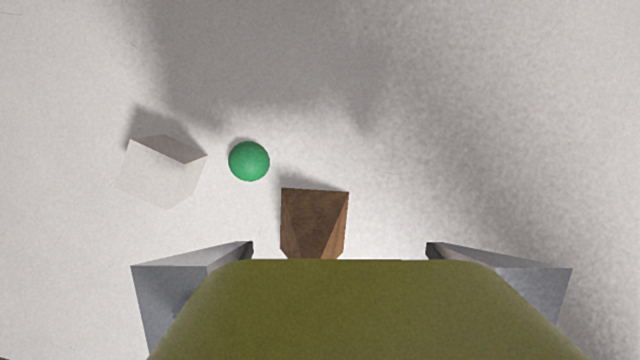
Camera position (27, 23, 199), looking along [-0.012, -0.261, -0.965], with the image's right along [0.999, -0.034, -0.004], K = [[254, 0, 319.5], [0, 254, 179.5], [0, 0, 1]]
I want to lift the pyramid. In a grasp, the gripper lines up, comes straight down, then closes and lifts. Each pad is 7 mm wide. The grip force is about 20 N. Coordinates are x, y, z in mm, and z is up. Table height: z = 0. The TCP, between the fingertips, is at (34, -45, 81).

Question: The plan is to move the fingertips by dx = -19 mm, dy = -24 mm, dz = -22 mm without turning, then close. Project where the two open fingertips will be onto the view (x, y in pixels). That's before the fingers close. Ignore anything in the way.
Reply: (237, 263) and (378, 264)

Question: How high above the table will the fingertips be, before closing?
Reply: 59 mm

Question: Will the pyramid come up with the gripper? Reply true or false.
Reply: true
